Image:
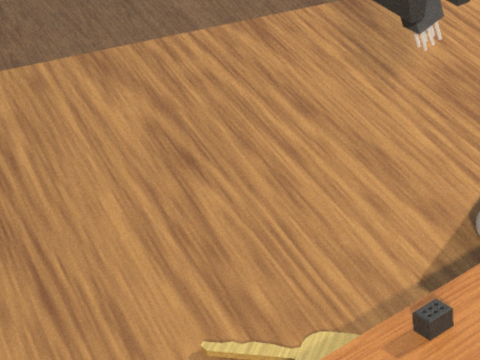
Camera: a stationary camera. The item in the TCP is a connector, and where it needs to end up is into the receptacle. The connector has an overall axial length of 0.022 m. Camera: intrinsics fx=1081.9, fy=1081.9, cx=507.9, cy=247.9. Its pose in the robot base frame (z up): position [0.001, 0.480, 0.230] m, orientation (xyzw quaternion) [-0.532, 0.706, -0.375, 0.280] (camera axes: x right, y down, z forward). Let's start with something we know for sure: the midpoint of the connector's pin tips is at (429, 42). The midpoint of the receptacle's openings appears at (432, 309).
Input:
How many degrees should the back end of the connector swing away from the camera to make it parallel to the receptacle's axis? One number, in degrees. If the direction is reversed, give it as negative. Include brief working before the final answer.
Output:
Leading end at (429, 42)
10 mm back along its center line: (420, 9)
If it were straight, that would be at (427, 4)
The difference has a component of 3.5 px closer to the camera
At about 1.53 px/mm, that's 3.5 / 1.53 = 2.3 mm
Its back end leans asin(2.3 / 10) = 13° that way, so its leading end points farther from the camera
Final answer: +13

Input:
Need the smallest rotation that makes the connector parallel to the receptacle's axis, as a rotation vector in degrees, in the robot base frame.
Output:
[13, 11, 0]

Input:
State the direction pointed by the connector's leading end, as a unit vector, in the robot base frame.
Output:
[0.18, -0.23, -0.96]

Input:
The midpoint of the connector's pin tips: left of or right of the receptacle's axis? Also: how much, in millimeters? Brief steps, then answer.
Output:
Leading end at (429, 42), receptacle at (432, 309)
Gap along the axis ≈ 89.9 mm
Pushed straight in, it lands at (440, 323)
Its miss has a component of 7.4 px right
Scale that way ≈ 3.33 px/mm
Offset = 7.4 / 3.33 = 2.2 mm
Final answer: 2.2 mm right

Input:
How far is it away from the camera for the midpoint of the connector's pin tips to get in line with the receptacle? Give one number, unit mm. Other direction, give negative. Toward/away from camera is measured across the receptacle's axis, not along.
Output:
+7.2

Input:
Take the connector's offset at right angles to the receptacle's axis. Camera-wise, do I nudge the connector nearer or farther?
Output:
farther

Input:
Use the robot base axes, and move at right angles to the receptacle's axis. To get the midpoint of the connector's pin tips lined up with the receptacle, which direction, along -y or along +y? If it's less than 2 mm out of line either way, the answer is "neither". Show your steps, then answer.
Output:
Move right ≈ -2.2 mm, along [-0.20, -0.98, 0.00]
Move farther from the camera ≈ 7.2 mm, along [0.98, -0.20, 0.00]
y: -2.2 × -0.98 + 7.2 × -0.2 = 0.7 mm
Final answer: neither

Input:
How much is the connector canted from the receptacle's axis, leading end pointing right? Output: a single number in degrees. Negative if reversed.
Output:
+11

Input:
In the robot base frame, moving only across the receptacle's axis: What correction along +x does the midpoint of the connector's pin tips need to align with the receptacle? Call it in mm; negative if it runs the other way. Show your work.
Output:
Move right ≈ -2.2 mm, along [-0.20, -0.98, 0.00]
Move farther from the camera ≈ 7.2 mm, along [0.98, -0.20, 0.00]
x: -2.2 × -0.2 + 7.2 × 0.98 = 7.5 mm
Final answer: +7.5
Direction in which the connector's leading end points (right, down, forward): [0.16, 0.66, 0.74]
